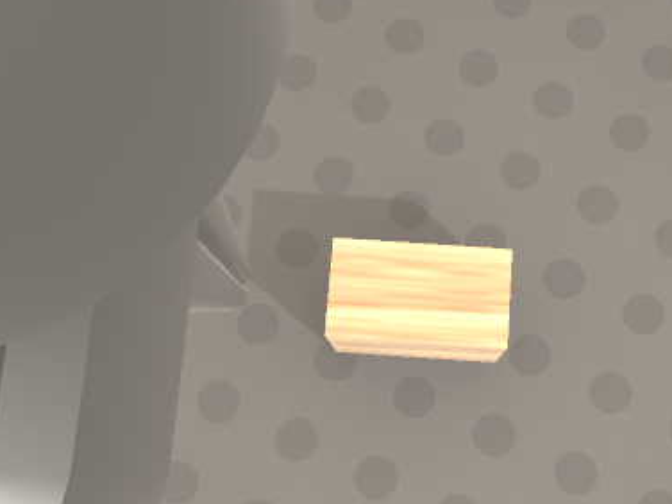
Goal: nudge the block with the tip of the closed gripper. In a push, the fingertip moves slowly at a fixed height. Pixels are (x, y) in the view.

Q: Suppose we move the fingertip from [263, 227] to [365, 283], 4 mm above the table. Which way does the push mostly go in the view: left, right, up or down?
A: right

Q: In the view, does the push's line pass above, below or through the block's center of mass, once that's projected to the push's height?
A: Through it

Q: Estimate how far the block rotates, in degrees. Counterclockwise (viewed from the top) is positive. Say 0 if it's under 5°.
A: 0
